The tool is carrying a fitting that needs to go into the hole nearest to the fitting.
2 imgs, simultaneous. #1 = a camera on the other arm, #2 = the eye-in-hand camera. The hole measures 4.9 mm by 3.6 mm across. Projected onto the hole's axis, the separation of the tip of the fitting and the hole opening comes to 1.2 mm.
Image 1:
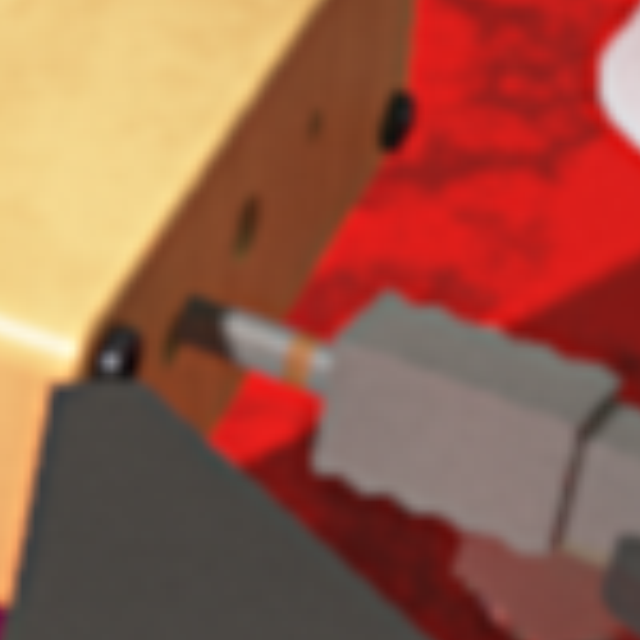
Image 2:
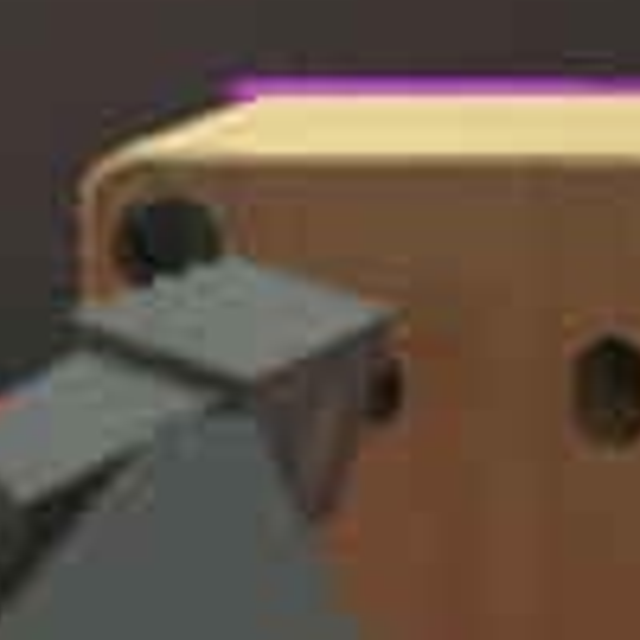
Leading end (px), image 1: (186, 318)
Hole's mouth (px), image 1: (172, 340)
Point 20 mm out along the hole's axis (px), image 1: (403, 420)
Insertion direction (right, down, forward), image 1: [-0.91, -0.32, 0.27]
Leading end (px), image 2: (366, 343)
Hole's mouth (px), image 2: (372, 388)
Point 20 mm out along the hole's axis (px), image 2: (286, 474)
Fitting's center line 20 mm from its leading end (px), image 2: (245, 405)
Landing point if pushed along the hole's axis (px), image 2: (371, 339)
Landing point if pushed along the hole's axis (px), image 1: (173, 313)

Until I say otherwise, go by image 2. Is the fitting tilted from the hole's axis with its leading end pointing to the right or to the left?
Right

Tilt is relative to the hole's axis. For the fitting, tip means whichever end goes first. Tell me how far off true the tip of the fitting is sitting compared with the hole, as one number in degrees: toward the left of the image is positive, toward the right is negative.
-5°

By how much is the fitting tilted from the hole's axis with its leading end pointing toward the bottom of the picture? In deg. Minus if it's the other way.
3

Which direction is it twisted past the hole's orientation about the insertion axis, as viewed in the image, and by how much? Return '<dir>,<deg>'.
clockwise,17

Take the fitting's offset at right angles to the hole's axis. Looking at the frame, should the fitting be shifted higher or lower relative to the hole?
Lower

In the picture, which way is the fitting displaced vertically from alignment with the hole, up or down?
Up

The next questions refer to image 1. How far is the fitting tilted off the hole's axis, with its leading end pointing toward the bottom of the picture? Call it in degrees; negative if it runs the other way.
-2

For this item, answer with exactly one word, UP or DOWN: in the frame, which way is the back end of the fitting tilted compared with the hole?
DOWN
